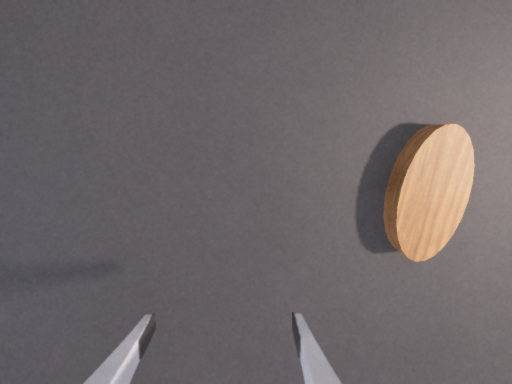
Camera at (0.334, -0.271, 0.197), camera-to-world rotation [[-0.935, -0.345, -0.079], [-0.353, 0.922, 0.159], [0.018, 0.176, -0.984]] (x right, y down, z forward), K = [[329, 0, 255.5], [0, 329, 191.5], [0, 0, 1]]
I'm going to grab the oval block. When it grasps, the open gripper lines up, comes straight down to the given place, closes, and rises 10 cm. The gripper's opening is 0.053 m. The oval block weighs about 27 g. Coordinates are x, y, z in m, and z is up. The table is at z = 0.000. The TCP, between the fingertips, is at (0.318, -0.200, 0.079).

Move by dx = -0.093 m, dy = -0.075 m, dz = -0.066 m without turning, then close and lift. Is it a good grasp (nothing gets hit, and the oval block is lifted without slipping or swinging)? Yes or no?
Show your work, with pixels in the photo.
Open fingertips: (383, 194) and (474, 194)
Their height above the table: 0.013 m
Way in: clear.
The fingers overlap it by 0.006 m from their tips.
Width at the pads: 0.039 m
Once gripped, the pads press on it about 5° from head-on.
Weight: about 27 g
Center of mass: (426, 192), 0.001 m horizontally from the middle of where it's gripped
The pads can hold that.
Answer: Yes

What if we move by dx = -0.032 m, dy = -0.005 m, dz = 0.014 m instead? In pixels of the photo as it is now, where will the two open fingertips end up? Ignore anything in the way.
(236, 360) and (385, 359)

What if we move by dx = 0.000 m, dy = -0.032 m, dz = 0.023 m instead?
(167, 271) and (340, 270)
